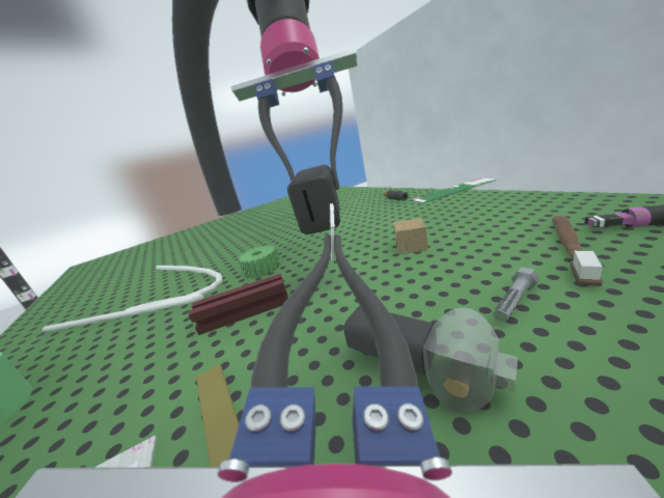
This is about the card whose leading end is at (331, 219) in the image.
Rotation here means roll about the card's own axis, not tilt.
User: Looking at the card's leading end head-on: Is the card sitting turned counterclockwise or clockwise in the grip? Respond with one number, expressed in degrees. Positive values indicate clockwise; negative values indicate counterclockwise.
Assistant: 0
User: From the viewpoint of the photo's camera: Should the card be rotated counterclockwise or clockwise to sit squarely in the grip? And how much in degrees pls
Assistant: 0°
